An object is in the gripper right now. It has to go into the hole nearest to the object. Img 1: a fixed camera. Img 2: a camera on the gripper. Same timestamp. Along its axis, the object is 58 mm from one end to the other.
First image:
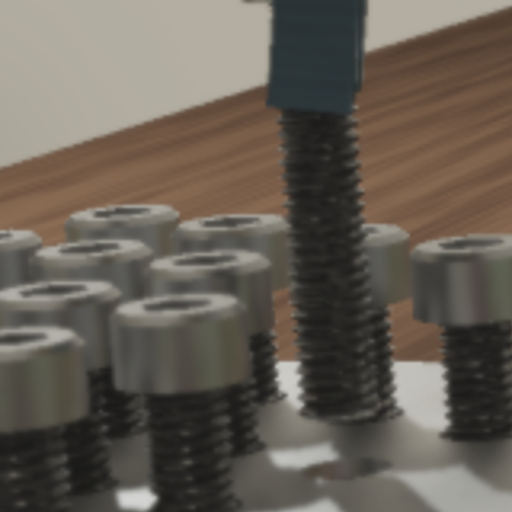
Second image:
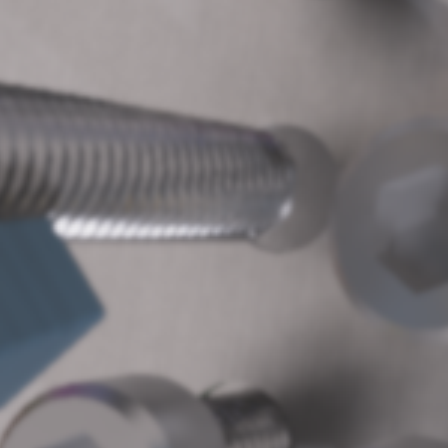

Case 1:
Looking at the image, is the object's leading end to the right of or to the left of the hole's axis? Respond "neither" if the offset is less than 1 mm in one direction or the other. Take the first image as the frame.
neither
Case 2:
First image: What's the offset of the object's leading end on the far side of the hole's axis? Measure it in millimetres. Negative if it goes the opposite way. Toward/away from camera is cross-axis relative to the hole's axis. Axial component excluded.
0
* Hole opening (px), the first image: [345, 468]
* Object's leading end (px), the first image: [340, 413]
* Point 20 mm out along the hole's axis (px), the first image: [332, 302]
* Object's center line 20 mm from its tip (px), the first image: [327, 247]
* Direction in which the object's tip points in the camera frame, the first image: [0.06, 0.99, 0.16]
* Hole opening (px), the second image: [280, 188]
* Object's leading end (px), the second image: [245, 184]
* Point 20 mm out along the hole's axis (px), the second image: [158, 177]
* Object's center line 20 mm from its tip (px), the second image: [108, 172]
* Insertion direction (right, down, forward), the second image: [0.27, 0.09, 0.96]
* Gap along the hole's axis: 7 mm
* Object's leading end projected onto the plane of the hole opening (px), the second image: [280, 187]
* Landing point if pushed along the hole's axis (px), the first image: [344, 468]
